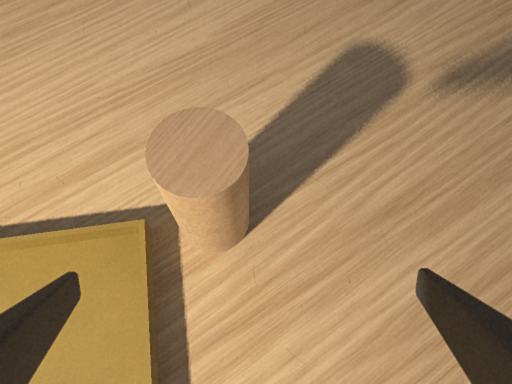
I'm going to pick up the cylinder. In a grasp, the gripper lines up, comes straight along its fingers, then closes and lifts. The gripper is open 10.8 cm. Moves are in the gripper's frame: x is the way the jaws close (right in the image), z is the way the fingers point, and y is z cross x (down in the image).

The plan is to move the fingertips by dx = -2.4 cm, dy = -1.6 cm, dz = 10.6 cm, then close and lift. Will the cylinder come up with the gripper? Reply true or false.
true

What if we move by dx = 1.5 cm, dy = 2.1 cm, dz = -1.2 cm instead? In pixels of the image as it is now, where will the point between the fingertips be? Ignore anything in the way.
(297, 362)

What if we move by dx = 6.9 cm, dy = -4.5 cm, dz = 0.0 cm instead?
(485, 142)

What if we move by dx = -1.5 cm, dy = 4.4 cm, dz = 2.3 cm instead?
(213, 347)

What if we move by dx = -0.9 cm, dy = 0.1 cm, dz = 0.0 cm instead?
(222, 285)

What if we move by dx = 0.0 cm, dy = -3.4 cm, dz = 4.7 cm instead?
(248, 148)

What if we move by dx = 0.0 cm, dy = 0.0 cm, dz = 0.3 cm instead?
(249, 277)

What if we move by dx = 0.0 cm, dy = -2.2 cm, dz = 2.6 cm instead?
(248, 193)

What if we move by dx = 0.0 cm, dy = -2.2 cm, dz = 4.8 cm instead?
(248, 177)
